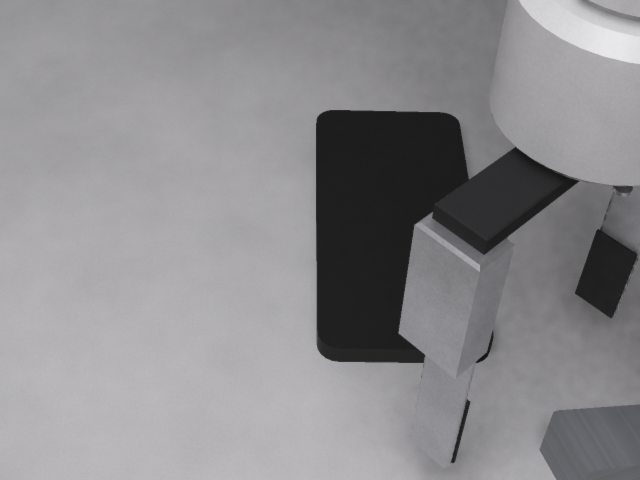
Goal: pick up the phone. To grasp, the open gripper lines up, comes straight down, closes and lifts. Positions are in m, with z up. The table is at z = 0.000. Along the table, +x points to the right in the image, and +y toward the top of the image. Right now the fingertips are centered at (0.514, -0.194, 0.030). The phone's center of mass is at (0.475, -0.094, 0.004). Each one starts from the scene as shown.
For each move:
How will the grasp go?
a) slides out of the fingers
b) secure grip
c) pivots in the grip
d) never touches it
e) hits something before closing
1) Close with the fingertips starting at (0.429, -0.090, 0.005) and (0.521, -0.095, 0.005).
b
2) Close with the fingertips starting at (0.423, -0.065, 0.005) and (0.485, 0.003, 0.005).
a
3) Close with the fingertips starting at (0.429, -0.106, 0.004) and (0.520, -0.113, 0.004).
b
